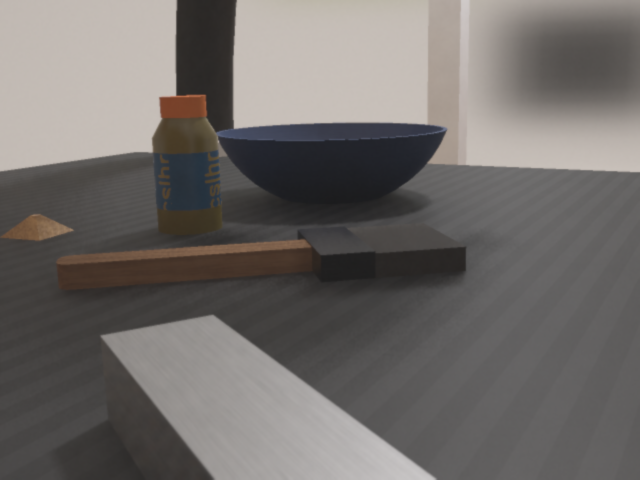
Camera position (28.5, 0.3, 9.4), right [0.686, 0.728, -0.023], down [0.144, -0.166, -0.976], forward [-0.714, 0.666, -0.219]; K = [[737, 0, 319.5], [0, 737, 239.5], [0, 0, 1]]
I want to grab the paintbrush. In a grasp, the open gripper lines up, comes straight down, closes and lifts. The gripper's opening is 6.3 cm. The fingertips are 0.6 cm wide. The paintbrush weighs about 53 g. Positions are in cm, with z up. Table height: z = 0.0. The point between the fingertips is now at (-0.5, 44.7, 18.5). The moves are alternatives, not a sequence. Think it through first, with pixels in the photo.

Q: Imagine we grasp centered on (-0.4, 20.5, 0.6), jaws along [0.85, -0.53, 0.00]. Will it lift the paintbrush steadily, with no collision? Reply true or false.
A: Open fingertips: (216, 247) and (225, 278)
Their height above the table: 0.6 cm
Way in: clear.
The fingers overlap it by 0.6 cm from their tips.
Width at the pads: 1.7 cm
Once gripped, the pads press on it head-on.
Weight: about 53 g
Center of mass: (310, 254), 4.4 cm horizontally from the middle of where it's gripped
The pads can hold that.
Answer: true

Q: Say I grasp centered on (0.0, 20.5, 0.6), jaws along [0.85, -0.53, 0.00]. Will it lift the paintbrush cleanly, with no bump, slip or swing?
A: Open fingertips: (219, 247) and (229, 278)
Their height above the table: 0.6 cm
Way in: clear.
The fingers overlap it by 0.6 cm from their tips.
Width at the pads: 1.7 cm
Once gripped, the pads press on it head-on.
Weight: about 53 g
Center of mass: (310, 254), 4.3 cm horizontally from the middle of where it's gripped
The pads can hold that.
Answer: Yes

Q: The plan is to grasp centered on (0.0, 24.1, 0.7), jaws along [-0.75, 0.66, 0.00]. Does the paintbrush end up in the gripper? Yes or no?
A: Open fingertips: (282, 233) and (280, 261)
Their height above the table: 0.7 cm
Way in: clear.
The fingers overlap it by 0.5 cm from their tips.
Width at the pads: 1.7 cm
Once gripped, the pads press on it head-on.
Weight: about 53 g
Center of mass: (310, 254), 1.5 cm horizontally from the middle of where it's gripped
The pads can hold that.
Answer: Yes

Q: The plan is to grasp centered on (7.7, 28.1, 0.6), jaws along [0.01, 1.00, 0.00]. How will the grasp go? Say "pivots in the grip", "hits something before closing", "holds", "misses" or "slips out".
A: Open fingertips: (405, 271) and (487, 247)
Their height above the table: 0.6 cm
Way in: clear.
The fingers overlap it by 0.6 cm from their tips.
They meet a corner or a slope.
That's too steep for friction to hold.
Answer: slips out

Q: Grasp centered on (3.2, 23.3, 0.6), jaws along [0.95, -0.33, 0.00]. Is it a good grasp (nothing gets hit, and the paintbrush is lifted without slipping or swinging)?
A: Open fingertips: (288, 248) and (341, 277)
Their height above the table: 0.6 cm
Way in: clear.
The fingers overlap it by 0.7 cm from their tips.
Width at the pads: 4.0 cm
Once gripped, the pads press on it about 10° from head-on.
Weight: about 53 g
Center of mass: (310, 254), 1.3 cm horizontally from the middle of where it's gripped
The pads can hold that.
Answer: Yes.

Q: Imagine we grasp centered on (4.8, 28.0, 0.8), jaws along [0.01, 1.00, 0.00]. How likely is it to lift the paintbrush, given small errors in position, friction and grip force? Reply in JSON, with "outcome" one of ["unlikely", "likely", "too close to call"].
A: Open fingertips: (358, 257) and (441, 236)
Their height above the table: 0.8 cm
Way in: a finger hits the paintbrush at (352, 247).
Answer: {"outcome": "unlikely"}
